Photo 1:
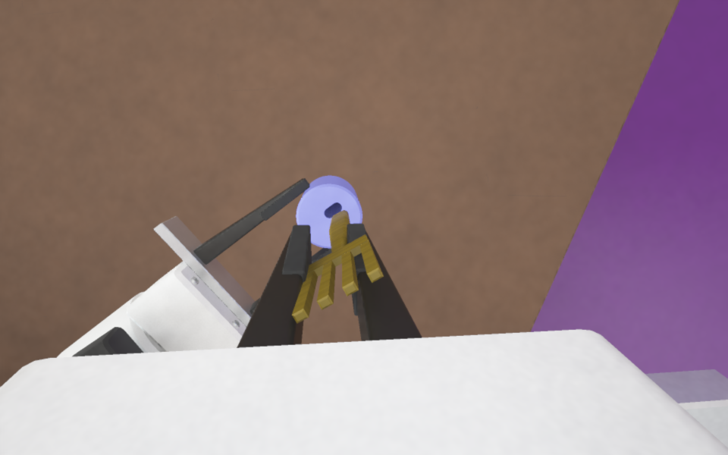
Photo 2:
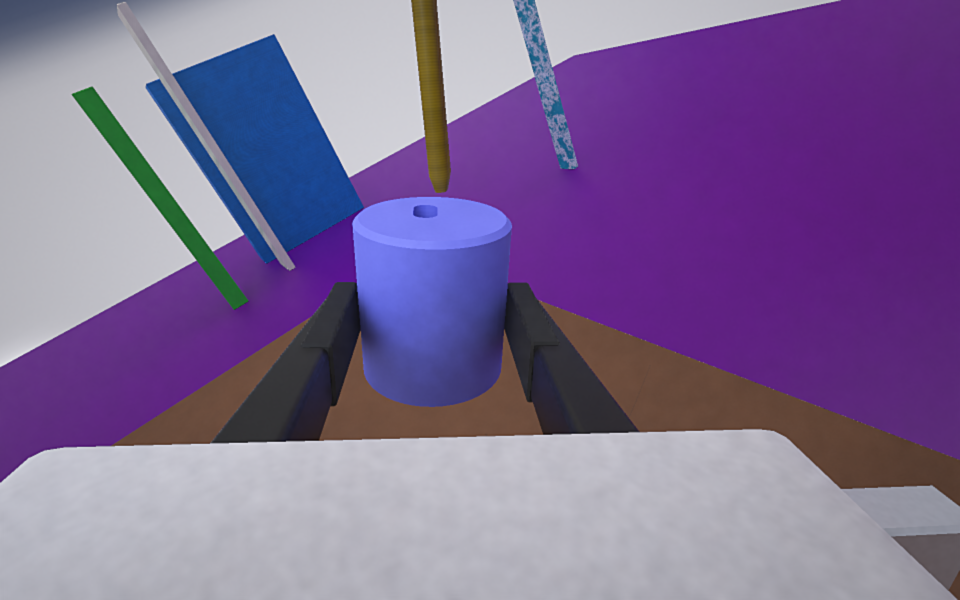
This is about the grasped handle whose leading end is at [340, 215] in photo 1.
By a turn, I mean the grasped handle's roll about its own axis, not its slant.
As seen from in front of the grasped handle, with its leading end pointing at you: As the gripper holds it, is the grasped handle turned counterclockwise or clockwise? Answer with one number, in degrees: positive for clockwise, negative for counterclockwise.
+28
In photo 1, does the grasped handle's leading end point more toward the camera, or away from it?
Away
